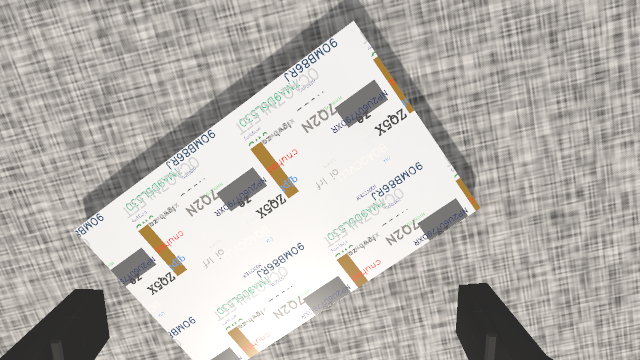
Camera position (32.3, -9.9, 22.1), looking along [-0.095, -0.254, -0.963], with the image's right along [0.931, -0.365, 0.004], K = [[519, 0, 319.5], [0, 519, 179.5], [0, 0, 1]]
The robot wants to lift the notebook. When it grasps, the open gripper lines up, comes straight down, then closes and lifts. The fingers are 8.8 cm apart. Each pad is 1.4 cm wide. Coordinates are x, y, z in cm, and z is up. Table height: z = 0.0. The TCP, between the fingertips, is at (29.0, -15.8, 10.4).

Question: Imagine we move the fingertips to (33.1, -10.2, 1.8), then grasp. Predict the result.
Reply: The fingers miss it, and close on air.

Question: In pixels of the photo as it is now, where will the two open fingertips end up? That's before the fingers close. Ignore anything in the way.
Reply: (225, 34) and (459, 31)

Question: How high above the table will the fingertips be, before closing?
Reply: 1.8 cm

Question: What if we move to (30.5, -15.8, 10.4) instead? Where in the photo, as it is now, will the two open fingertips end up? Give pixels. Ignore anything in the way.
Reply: (161, 293) and (514, 288)

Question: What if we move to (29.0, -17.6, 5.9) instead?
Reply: (183, 290) and (438, 286)

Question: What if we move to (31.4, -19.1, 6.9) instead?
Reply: (263, 316) and (530, 312)
